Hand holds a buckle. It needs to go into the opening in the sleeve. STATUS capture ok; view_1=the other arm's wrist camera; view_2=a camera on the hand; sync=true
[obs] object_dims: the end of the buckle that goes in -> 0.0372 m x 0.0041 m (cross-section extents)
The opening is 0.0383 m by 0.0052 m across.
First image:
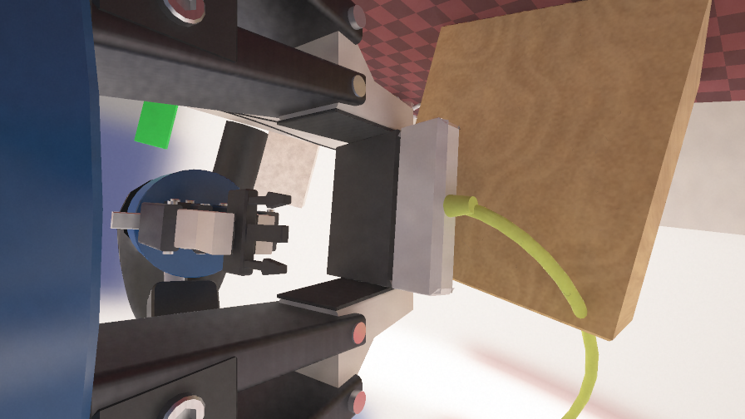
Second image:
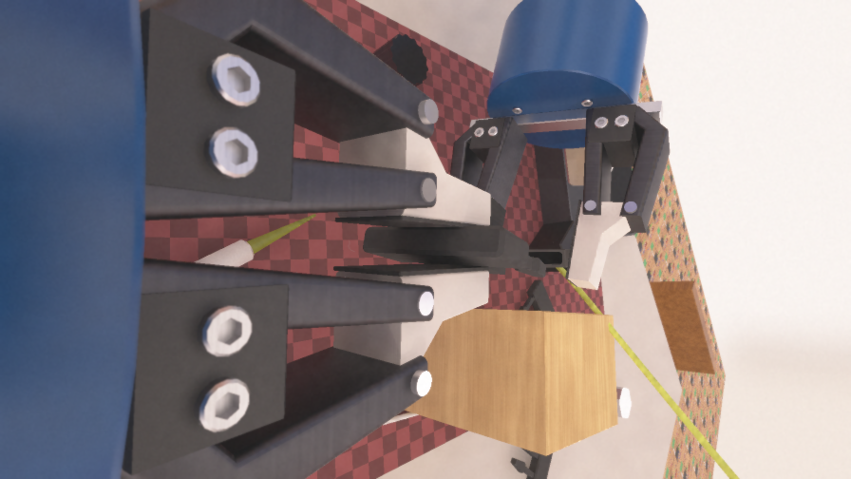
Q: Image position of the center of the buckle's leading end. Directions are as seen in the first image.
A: [285, 234]

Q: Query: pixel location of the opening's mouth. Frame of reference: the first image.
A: [340, 210]

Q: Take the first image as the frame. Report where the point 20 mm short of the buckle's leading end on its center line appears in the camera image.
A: [258, 232]

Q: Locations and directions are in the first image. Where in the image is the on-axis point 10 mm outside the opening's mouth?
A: [323, 211]

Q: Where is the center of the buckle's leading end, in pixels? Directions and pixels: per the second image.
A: [495, 268]

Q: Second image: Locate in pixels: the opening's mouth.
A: [517, 258]

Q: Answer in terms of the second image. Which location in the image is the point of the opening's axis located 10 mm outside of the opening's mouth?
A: [509, 258]

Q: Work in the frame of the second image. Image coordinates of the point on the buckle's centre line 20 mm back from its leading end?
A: [468, 257]

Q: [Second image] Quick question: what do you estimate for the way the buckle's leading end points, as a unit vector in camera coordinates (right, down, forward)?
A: [0.54, 0.22, 0.81]

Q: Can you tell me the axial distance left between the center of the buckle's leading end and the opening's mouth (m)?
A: 0.0435

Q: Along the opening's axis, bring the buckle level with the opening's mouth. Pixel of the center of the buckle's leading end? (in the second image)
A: [536, 265]

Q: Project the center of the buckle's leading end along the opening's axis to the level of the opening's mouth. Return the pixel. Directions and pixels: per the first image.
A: [346, 237]

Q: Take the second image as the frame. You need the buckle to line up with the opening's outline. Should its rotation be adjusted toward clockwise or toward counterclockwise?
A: It should be adjusted toward counterclockwise.

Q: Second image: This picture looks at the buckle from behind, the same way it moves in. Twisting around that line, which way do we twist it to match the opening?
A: Counterclockwise.

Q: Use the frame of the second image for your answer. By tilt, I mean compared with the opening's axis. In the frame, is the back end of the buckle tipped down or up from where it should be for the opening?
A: up

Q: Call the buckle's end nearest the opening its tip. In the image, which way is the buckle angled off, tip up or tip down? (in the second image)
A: Tip down

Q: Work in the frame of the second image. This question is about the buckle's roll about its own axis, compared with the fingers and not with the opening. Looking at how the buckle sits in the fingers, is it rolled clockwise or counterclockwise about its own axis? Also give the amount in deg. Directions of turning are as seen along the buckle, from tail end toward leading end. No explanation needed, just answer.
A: 0.0 degrees

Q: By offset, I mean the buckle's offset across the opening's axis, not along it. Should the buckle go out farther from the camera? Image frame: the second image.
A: Yes

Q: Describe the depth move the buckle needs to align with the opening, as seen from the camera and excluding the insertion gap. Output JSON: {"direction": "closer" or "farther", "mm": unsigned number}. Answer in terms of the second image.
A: {"direction": "farther", "mm": 8.4}

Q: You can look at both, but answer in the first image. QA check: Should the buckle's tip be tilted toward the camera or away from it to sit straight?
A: The tip should be tilted 10.8° toward the camera.

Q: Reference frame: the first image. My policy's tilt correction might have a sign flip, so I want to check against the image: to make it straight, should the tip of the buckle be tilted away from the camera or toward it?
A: The tip should be tilted toward the camera.
